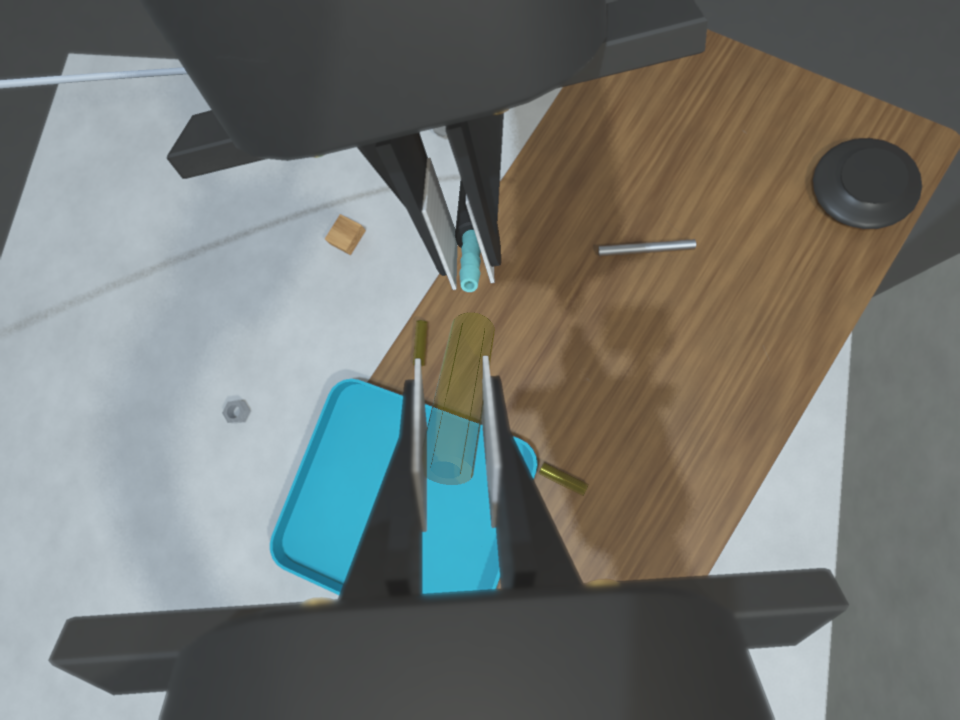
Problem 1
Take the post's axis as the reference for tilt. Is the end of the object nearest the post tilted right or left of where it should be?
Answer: right
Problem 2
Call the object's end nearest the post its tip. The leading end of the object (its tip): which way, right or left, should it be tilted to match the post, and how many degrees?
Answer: Left, 6°
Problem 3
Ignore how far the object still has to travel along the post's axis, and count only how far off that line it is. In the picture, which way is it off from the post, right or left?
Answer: right
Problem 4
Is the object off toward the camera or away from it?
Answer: away
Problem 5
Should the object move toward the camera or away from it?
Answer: toward
